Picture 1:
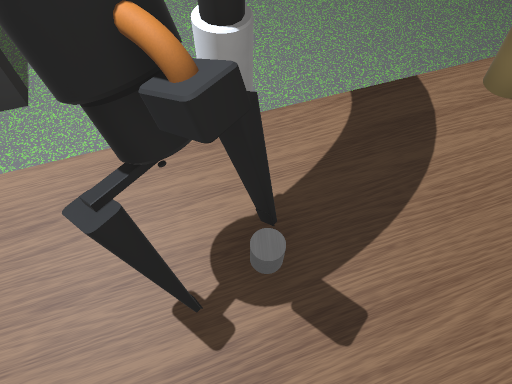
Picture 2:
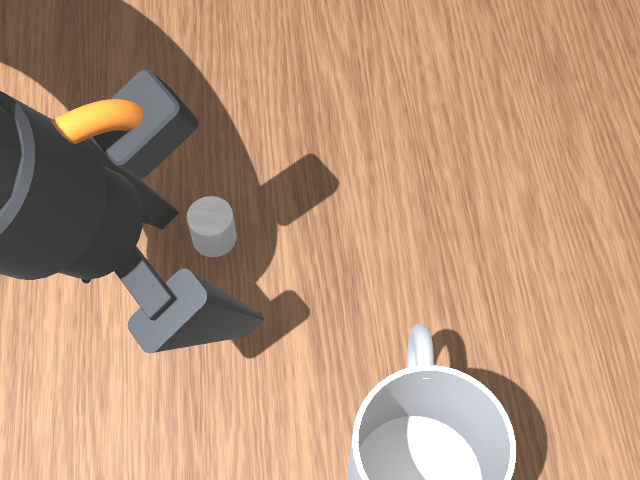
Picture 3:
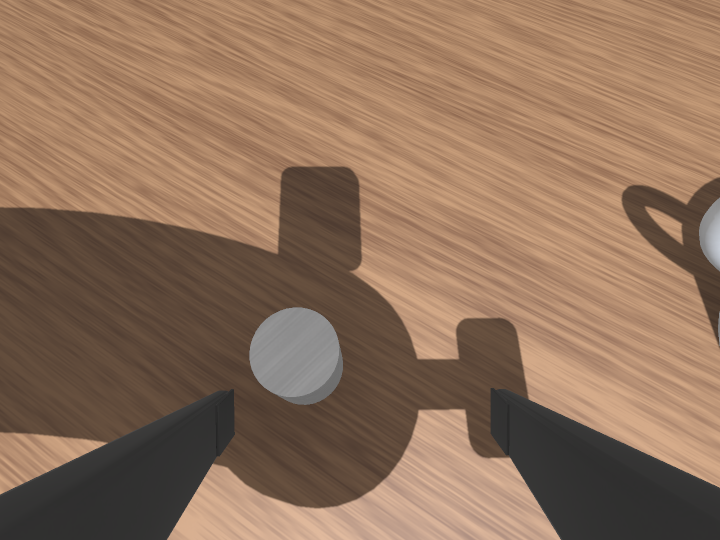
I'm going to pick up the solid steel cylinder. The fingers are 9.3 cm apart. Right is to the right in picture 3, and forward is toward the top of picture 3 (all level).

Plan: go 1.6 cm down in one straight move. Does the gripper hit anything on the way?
Yes
